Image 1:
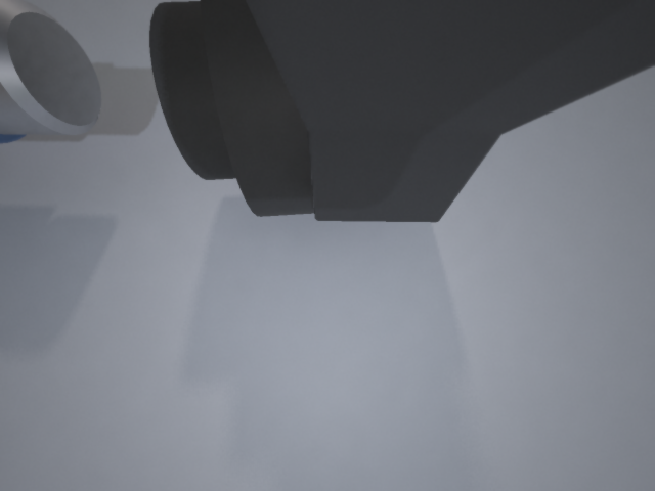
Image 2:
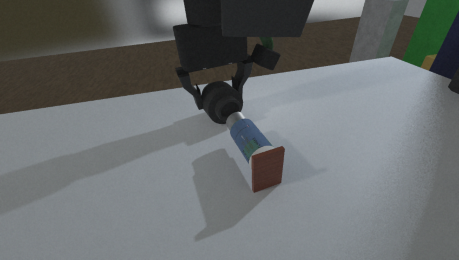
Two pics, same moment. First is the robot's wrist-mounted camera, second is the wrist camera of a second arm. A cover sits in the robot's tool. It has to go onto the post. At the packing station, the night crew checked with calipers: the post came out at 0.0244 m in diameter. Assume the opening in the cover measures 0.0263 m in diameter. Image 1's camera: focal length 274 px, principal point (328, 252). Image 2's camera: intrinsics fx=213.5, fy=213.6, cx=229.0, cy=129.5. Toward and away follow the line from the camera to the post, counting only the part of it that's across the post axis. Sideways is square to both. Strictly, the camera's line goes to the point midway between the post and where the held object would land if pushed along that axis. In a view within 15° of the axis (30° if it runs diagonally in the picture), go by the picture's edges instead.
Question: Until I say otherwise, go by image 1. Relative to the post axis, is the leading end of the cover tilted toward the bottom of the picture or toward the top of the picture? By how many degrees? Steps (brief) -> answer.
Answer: Leading end at (194, 103)
10 mm back along its center line: (239, 101)
If it were straight, that would be at (239, 103)
The difference has a component of 2.3 px toward the top of the picture
At about 5.15 px/mm, that's 2.3 / 5.15 = 0.4 mm
Its rear end leans asin(0.4 / 10) = 2° that way, so its leading end points toward the bottom of the picture
Answer: down, 2 deg

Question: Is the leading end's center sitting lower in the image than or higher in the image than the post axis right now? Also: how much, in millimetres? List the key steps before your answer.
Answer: Leading end at (194, 103), post at (62, 74)
Gap along the axis ≈ 28.0 mm
Pushed straight on, it lands at (69, 102)
Its miss has a component of 30.3 px toward the bottom of the picture
Scale that way ≈ 5.72 px/mm
Offset = 30.3 / 5.72 = 5.3 mm
Answer: lower, 5.3 mm

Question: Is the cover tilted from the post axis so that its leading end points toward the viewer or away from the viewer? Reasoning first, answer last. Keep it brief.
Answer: If it were straight, the cover would be seen about 66° from end-on
It's seen about 71° from end-on
Its rear end leans 71 - 66 = 5° away from the viewer, so its leading end points toward the viewer
Answer: toward
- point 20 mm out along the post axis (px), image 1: (154, 74)
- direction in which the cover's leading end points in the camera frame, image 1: [-1.00, 0.07, -0.04]
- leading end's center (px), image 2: (230, 111)
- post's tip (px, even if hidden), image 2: (235, 120)
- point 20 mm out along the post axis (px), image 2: (229, 112)
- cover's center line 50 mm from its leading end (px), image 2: (215, 96)
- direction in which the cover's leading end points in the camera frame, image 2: [0.44, 0.51, -0.74]
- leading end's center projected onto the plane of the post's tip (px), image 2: (238, 122)

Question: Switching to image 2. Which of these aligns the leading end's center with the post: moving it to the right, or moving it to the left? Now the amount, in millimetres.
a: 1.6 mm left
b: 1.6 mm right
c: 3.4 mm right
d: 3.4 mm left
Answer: a

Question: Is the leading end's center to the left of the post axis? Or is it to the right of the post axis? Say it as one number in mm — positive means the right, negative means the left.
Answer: +1.6

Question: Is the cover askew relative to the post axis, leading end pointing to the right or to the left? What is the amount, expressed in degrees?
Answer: right, 5 deg

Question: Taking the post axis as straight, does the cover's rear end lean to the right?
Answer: no
